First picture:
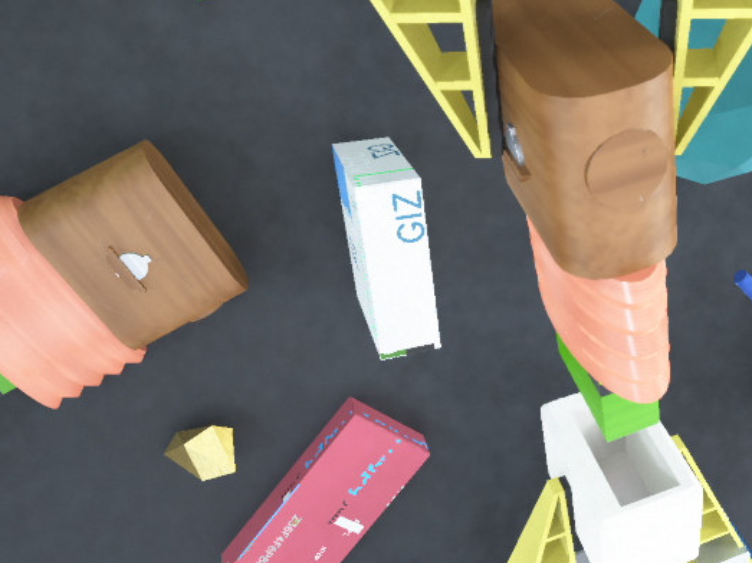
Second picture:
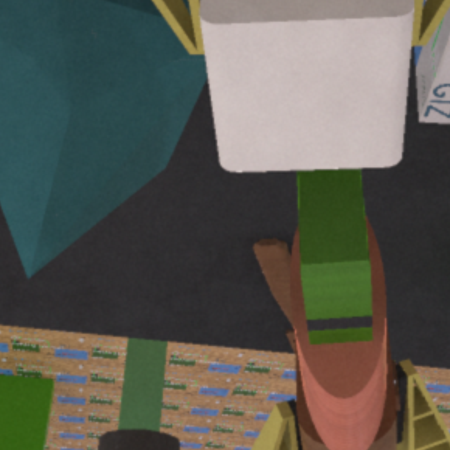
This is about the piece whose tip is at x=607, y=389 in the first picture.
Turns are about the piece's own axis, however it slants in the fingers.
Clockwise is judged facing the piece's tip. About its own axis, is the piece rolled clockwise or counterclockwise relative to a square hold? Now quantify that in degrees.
Clockwise, 21°

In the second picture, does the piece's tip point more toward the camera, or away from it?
Toward

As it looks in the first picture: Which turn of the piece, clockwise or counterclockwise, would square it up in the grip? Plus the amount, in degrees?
Clockwise, 21°

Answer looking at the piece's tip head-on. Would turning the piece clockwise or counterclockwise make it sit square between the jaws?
Counterclockwise

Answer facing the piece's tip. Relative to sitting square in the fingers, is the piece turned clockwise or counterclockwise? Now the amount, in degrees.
Clockwise, 21°
